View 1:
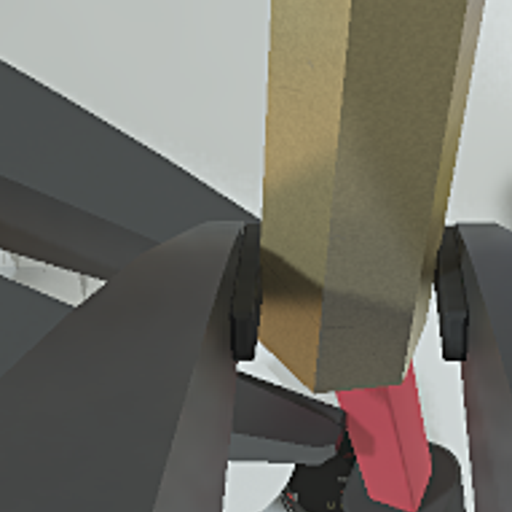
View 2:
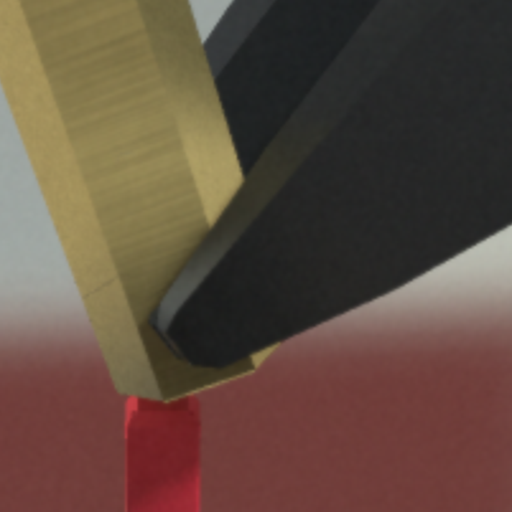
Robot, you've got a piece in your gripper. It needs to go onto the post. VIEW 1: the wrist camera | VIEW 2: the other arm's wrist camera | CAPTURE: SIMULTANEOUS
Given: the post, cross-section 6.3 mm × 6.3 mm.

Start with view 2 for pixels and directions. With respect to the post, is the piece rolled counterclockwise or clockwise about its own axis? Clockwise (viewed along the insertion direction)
Counterclockwise
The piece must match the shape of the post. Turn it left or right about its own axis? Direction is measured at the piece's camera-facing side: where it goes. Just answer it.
Left
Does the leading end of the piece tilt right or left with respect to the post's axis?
Right
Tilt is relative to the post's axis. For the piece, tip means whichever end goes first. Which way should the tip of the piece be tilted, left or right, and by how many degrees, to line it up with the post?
Left, 19 degrees
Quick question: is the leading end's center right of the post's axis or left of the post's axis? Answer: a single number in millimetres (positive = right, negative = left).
3.5
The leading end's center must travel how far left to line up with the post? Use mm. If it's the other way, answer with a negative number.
3.5
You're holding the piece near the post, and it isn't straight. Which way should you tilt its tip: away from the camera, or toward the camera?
away
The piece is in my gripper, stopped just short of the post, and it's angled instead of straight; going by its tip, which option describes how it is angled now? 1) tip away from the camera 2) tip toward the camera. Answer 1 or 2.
2
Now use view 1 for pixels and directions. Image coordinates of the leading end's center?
(342, 332)
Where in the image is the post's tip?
(357, 312)
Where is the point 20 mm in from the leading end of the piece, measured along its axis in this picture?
(361, 163)
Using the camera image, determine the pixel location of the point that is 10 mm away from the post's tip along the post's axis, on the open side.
(344, 261)
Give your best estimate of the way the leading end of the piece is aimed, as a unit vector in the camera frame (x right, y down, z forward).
[-0.07, 0.69, 0.72]
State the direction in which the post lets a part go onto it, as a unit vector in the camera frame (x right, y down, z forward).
[0.12, 0.46, 0.88]
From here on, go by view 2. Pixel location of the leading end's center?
(204, 366)
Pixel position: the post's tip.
(163, 401)
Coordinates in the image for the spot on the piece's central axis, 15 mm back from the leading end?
(145, 192)
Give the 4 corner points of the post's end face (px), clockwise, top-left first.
(133, 390), (193, 390), (194, 413), (131, 413)
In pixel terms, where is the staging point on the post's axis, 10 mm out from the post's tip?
(163, 286)
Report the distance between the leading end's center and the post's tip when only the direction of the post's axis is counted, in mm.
3.1
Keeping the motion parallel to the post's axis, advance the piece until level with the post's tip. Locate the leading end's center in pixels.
(203, 400)
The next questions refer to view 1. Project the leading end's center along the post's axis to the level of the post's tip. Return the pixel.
(346, 346)
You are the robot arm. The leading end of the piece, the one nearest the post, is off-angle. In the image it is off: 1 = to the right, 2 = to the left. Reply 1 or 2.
2
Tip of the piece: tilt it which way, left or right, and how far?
14° to the right
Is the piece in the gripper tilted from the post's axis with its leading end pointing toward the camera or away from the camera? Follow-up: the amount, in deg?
13° toward
